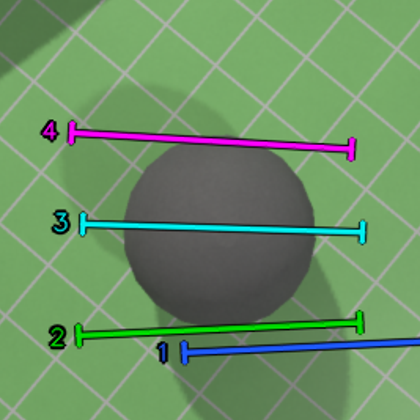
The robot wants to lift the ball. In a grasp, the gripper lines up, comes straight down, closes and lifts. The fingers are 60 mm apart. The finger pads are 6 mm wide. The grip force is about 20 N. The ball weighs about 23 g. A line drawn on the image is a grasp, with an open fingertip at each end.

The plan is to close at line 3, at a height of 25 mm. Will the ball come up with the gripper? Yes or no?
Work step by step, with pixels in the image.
Open fingertips: (82, 224) and (362, 232)
Way in: clear.
The fingers overlap it by 17 mm from their tips.
Width at the pads: 40 mm
Once gripped, the pads press on it about 10° from head-on.
Weight: about 23 g
Center of mass: (219, 230), 1 mm horizontally from the middle of where it's gripped
The pads can hold that.
Answer: Yes
